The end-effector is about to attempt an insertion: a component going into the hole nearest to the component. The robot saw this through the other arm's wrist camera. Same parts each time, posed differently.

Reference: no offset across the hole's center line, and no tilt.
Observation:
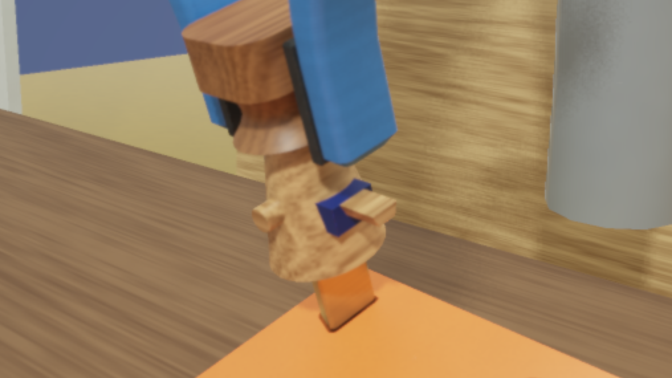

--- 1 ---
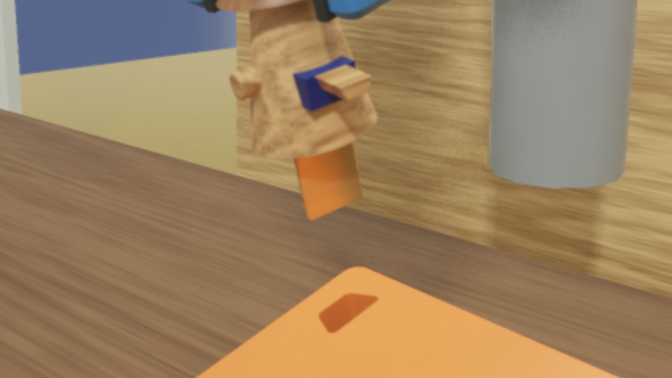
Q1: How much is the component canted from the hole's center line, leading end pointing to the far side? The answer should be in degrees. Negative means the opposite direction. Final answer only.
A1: -2
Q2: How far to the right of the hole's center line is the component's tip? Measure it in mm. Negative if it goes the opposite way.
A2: 2.2
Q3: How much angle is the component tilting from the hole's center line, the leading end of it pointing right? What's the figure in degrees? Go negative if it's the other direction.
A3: -2
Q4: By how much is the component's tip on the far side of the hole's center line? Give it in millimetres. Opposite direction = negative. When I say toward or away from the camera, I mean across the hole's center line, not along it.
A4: 1.4
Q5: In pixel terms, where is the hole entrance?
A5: [344, 309]

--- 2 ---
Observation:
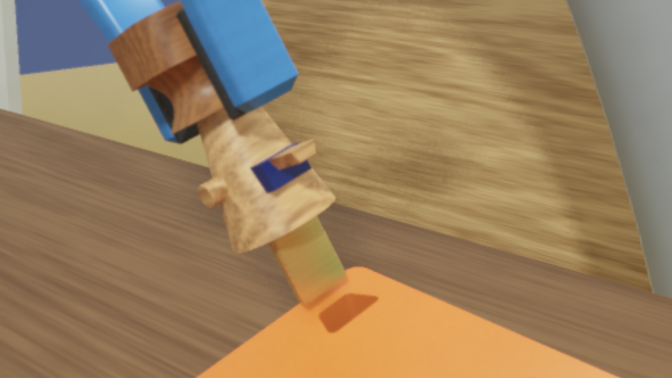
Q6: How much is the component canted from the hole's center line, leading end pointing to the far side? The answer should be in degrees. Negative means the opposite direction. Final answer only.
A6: -20
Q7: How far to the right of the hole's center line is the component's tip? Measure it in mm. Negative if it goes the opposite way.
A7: -3.8
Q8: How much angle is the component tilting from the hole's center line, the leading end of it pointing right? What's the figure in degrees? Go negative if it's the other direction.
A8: 12
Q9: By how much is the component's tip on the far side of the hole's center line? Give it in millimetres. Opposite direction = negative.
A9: 5.5
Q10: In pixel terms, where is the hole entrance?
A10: [344, 309]

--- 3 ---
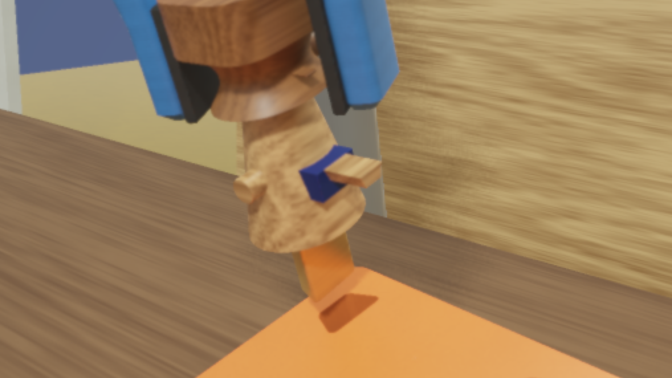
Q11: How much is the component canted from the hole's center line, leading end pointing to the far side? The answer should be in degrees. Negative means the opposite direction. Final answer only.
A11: 0
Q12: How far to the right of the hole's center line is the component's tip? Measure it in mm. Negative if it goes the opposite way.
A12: -2.2
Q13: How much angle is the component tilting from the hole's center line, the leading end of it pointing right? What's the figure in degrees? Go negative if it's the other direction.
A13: 0
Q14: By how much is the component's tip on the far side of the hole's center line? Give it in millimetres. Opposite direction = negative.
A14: 1.0
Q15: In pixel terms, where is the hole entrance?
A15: [344, 309]

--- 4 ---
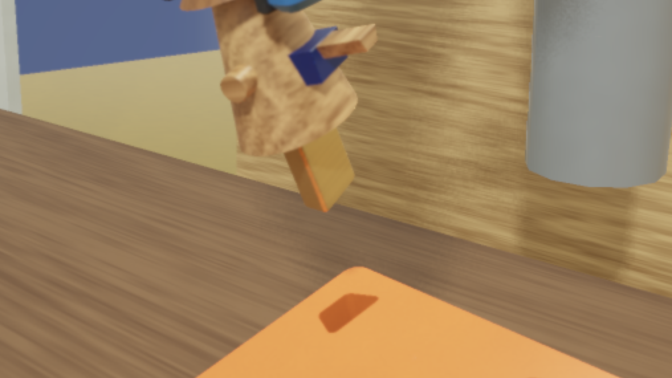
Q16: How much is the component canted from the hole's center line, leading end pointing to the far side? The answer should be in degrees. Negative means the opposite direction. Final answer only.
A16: -3
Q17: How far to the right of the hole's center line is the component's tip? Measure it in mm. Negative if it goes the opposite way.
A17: 2.4
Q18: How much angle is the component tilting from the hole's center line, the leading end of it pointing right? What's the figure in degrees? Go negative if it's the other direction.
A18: 7
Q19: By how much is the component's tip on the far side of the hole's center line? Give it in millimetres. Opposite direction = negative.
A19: -3.1
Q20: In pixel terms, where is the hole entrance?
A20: [344, 309]

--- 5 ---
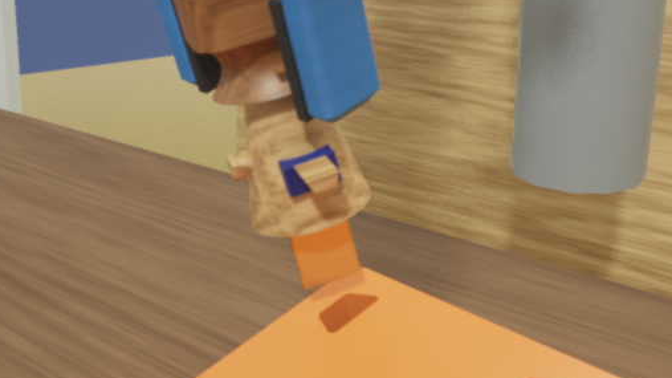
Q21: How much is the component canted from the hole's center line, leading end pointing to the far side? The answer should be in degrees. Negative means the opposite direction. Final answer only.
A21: -4
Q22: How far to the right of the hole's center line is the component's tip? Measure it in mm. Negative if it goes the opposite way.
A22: -1.1
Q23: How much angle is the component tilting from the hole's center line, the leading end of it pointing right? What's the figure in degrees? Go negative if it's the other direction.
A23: 0
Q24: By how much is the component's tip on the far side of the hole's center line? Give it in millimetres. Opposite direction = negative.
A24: 4.0
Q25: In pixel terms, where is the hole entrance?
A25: [344, 309]

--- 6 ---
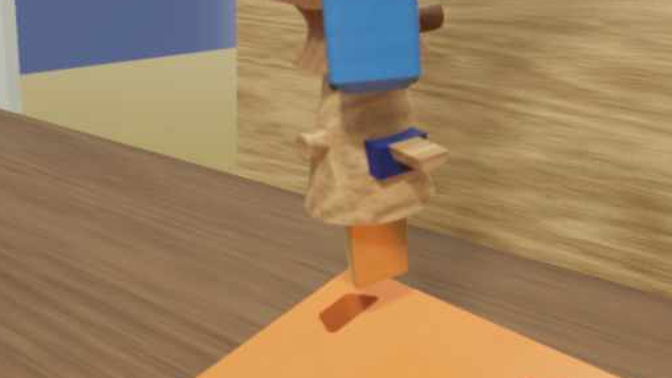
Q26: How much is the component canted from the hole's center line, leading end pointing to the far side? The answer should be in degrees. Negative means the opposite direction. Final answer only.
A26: -5
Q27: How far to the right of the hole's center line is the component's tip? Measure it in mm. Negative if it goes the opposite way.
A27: 6.9
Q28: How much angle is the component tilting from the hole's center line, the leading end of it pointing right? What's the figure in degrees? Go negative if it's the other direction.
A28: -9
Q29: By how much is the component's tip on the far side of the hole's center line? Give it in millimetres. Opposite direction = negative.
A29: -7.3
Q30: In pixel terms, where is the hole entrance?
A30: [344, 309]
